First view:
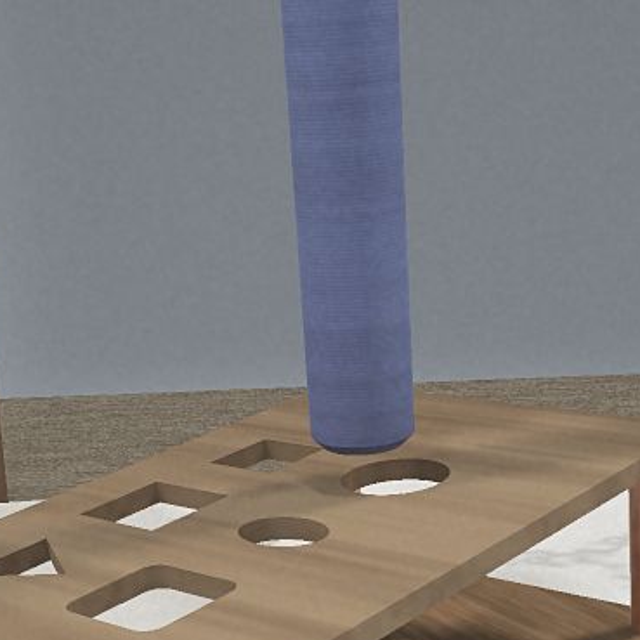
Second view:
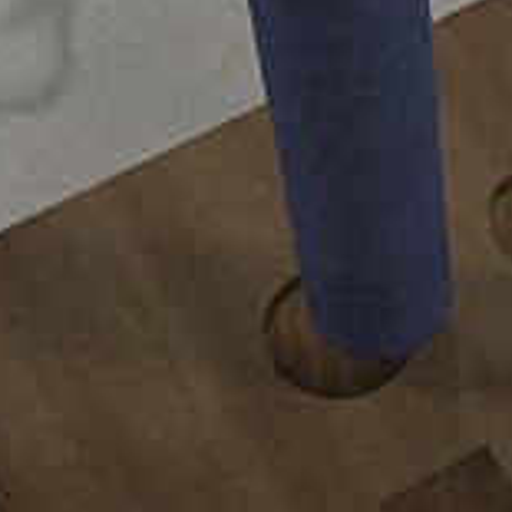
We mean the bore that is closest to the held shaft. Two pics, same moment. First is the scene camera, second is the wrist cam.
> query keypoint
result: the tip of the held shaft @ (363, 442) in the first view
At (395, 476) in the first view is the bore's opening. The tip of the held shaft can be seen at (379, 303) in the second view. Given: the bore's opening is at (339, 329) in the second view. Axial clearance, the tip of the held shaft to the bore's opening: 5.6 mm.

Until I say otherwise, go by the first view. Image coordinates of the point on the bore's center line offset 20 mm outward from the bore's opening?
(382, 332)
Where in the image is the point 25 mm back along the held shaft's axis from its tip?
(353, 256)
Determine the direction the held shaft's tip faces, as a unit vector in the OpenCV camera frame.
[0.07, 0.91, 0.41]
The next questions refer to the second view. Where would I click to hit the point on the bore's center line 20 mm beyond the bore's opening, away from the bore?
(329, 227)
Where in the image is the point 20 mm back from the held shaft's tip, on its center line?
(365, 193)
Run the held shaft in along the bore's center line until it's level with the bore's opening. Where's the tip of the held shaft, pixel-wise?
(381, 330)
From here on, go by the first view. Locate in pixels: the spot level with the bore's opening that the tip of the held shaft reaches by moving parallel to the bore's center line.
(366, 481)
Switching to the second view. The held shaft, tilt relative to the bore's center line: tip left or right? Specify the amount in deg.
2 degrees right
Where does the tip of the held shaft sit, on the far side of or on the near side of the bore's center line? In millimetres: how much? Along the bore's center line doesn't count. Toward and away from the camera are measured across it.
0.5 mm to the near side
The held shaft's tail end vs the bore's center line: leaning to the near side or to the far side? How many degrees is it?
1 degree to the far side
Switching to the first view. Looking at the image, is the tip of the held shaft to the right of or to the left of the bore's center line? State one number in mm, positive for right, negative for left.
-3.9
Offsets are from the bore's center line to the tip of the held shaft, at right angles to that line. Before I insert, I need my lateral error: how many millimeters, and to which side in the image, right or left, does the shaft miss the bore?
3.9 mm, left
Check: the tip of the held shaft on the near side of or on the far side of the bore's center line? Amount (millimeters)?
1.3 mm to the near side
